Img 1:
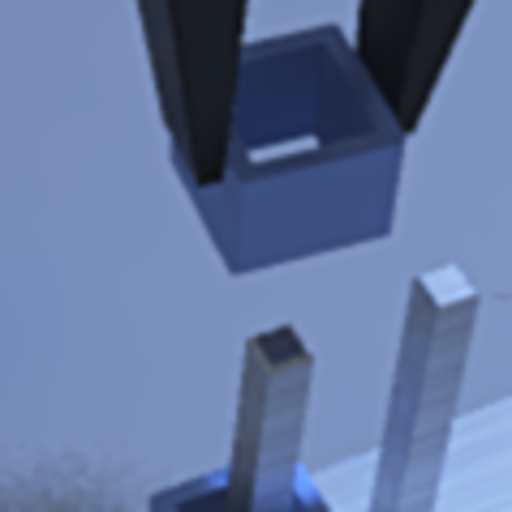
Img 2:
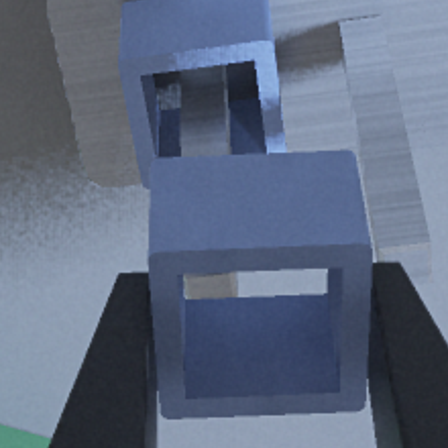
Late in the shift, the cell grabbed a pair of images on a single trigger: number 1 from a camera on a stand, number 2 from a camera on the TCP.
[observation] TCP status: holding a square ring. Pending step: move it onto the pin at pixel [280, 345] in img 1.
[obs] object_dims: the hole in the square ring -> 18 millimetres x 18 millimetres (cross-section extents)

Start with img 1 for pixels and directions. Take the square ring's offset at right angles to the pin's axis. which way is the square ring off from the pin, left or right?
left
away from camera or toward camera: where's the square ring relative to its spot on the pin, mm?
away from camera, 17.8 mm
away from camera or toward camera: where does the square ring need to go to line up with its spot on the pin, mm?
toward camera, 17.8 mm
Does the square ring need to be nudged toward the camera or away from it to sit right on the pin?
Toward it
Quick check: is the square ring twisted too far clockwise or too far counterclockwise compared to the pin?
clockwise
